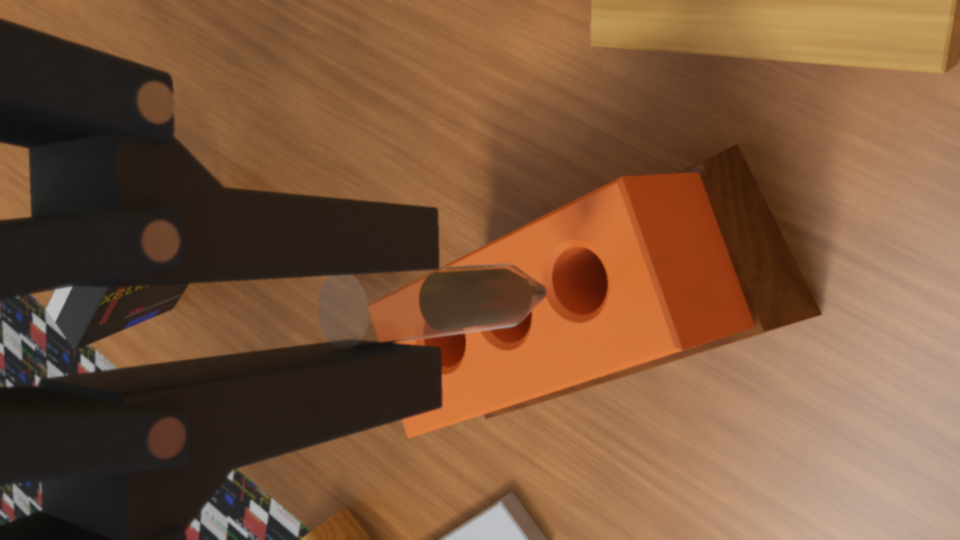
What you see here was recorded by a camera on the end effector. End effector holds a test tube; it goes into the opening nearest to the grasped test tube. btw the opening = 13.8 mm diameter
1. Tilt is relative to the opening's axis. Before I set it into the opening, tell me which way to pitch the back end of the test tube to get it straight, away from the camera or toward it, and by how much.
Away from the camera by 3°

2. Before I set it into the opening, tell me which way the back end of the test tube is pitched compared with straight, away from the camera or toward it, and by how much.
Toward the camera by 3°

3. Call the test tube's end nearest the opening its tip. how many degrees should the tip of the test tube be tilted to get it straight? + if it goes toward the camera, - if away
+3°

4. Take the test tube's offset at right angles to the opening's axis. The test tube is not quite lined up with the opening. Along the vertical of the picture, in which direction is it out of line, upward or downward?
Downward

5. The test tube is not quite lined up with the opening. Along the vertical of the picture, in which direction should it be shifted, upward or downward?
Upward

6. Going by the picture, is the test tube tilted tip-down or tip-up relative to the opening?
tip-down

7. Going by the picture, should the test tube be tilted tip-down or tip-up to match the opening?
tip-up
